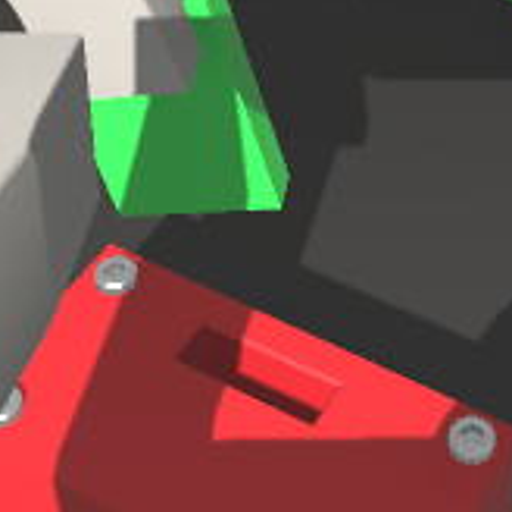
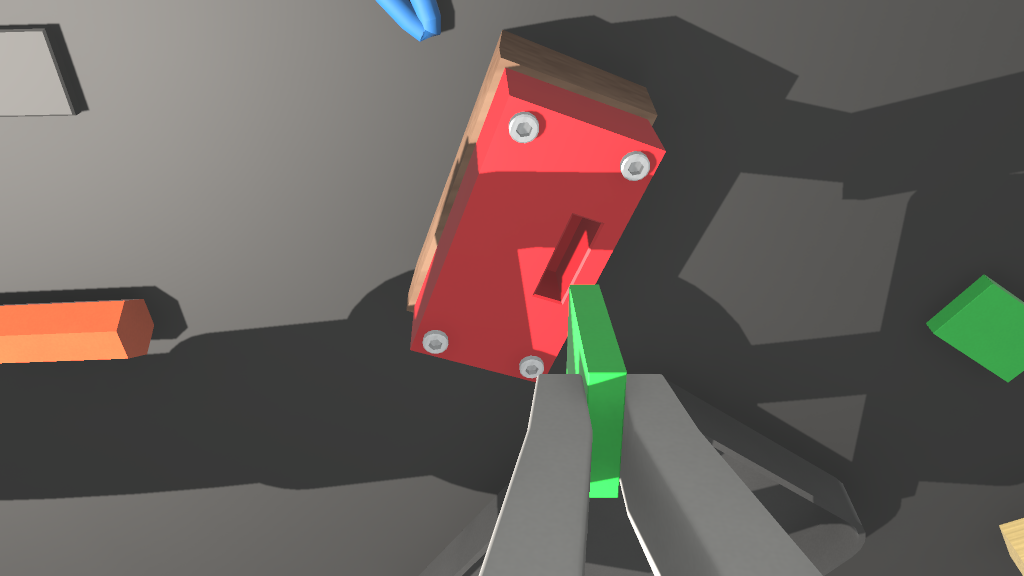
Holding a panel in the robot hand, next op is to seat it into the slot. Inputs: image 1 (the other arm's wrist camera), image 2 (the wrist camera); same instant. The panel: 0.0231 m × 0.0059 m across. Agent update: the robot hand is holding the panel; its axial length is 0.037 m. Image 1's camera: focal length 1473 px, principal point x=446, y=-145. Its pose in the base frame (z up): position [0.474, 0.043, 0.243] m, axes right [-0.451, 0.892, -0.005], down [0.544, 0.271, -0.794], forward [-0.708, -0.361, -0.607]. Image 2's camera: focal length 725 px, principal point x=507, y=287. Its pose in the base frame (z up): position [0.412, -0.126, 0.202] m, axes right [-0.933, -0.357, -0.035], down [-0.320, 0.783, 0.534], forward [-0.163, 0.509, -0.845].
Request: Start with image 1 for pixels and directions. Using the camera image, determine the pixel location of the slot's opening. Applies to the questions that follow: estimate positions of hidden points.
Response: x=255, y=370

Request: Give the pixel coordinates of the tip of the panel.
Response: x=205, y=197

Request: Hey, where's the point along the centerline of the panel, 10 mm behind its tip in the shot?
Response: x=184, y=145

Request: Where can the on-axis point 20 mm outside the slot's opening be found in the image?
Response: x=251, y=280

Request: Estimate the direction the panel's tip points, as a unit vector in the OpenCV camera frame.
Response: [0.19, 0.81, 0.55]

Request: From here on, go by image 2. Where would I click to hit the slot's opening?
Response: x=567, y=260

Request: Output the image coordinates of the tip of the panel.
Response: x=581, y=336

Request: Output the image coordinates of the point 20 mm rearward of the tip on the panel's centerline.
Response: x=592, y=385

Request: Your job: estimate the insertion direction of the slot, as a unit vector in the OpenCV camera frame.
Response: [-0.05, -0.56, 0.83]

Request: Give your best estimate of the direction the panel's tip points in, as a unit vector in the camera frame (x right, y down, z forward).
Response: [0.00, -0.37, 0.93]

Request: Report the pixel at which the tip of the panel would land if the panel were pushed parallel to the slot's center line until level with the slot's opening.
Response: x=561, y=242

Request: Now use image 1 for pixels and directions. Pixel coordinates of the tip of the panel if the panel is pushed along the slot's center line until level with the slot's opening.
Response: x=218, y=376

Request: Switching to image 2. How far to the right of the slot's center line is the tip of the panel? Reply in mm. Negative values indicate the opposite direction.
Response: -0.5

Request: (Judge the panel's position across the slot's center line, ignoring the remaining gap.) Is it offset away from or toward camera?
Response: Toward

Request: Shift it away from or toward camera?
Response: Away

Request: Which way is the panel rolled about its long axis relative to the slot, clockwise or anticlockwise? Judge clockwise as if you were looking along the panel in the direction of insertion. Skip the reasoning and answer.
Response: anticlockwise

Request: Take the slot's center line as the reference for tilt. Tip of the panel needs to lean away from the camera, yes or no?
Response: No
